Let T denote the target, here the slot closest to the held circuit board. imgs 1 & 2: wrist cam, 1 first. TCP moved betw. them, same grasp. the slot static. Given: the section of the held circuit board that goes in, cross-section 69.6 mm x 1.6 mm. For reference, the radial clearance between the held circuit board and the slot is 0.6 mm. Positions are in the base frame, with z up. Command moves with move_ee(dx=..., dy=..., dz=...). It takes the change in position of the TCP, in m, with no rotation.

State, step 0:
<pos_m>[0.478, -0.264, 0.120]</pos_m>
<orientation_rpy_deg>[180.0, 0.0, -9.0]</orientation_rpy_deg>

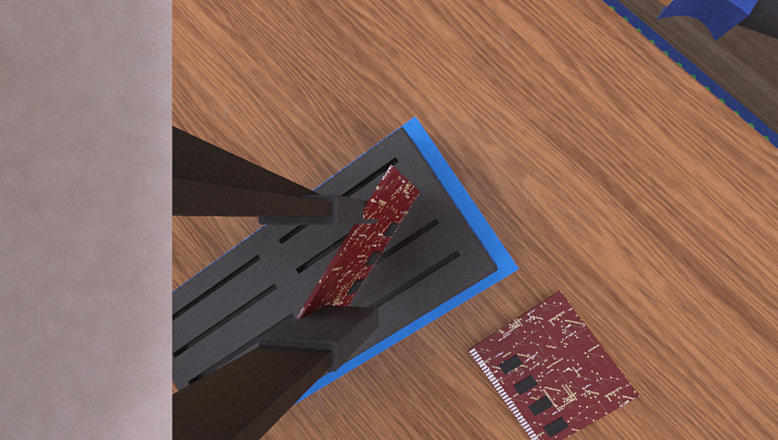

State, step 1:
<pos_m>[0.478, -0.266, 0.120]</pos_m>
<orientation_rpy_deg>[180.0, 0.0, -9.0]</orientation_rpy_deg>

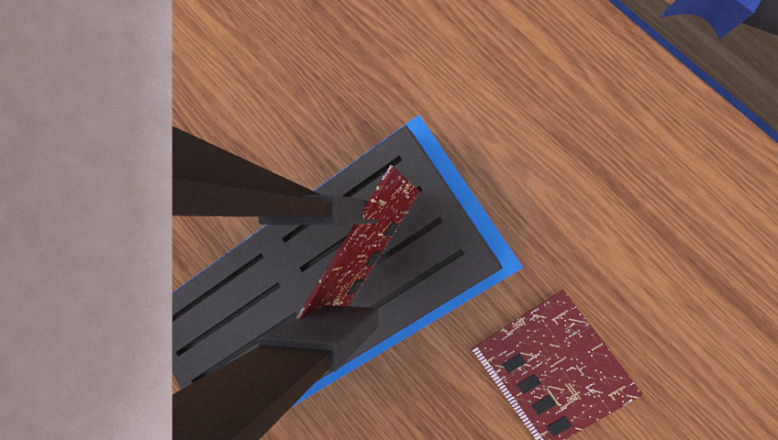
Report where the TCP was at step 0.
[0.478, -0.264, 0.120]
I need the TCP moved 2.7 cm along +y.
move_ee(dx=0.000, dy=0.027, dz=0.000)
